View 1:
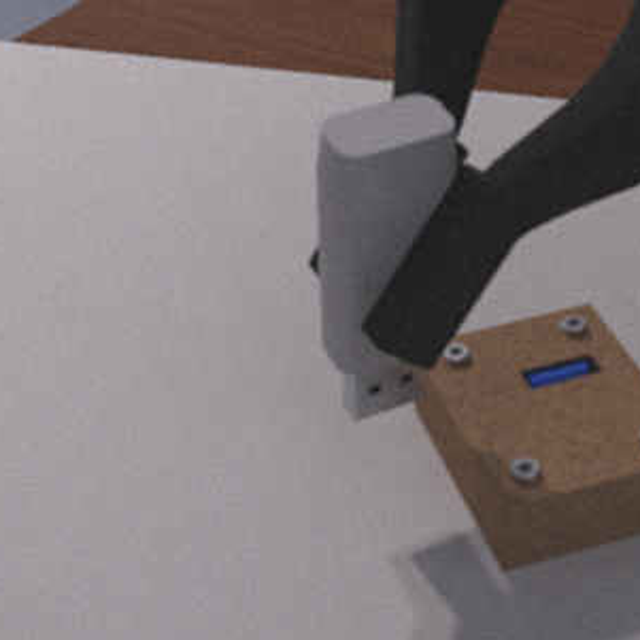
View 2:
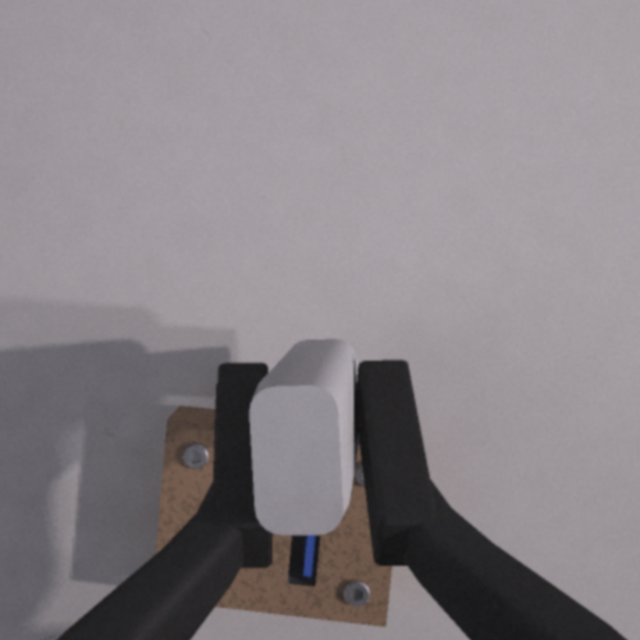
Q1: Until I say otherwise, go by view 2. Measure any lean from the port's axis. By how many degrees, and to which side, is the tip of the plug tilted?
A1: 5° to the right
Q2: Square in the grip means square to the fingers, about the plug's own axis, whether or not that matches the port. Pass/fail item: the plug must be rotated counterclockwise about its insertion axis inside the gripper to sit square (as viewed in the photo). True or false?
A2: False
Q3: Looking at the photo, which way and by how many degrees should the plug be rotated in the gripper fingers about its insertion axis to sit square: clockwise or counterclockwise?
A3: clockwise, 2°
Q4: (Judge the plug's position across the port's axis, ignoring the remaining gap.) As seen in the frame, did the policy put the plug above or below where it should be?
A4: Above
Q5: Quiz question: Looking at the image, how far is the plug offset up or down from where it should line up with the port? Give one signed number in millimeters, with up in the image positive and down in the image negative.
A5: +28.6 mm
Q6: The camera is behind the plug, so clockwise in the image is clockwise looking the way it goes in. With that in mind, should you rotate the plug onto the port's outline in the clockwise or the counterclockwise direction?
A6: Rotate it in the clockwise direction.
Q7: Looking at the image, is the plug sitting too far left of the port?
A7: No
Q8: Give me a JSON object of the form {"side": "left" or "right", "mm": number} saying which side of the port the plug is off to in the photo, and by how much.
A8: {"side": "right", "mm": 4.0}
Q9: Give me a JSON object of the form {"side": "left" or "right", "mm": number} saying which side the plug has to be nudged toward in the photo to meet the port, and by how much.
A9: {"side": "left", "mm": 4.0}
